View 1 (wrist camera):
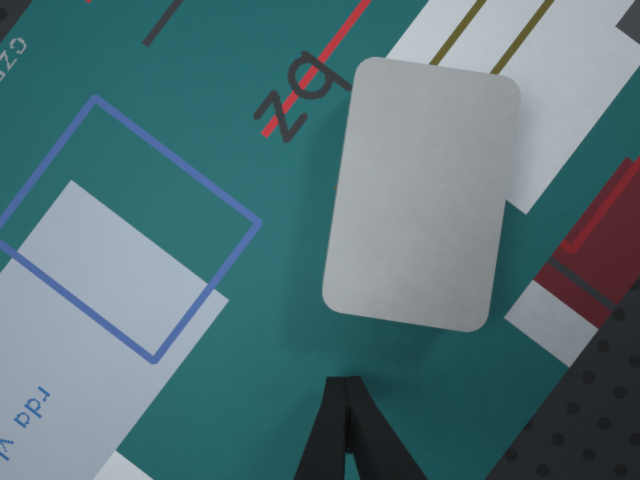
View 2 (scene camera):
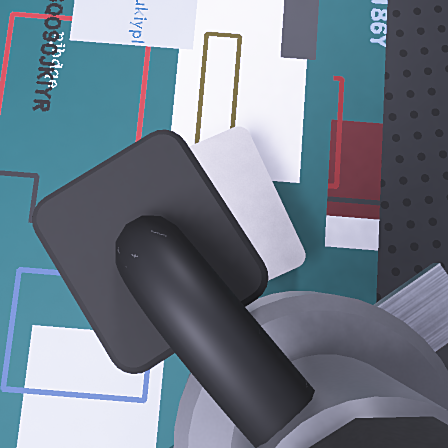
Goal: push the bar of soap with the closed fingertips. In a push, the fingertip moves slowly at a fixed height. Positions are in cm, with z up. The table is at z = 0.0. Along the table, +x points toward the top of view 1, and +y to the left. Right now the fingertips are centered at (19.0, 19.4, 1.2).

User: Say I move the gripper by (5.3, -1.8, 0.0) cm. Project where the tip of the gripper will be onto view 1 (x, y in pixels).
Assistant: (391, 256)

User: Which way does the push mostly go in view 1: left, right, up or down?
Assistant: up

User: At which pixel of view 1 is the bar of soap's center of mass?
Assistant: (412, 198)

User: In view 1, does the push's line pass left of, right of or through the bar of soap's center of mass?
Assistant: Through it

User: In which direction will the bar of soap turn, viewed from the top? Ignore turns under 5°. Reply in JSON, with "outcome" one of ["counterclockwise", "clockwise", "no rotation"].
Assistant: {"outcome": "no rotation"}

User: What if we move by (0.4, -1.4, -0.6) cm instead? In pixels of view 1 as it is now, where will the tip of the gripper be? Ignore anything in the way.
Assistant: (377, 379)

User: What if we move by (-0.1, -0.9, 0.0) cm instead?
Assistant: (368, 398)
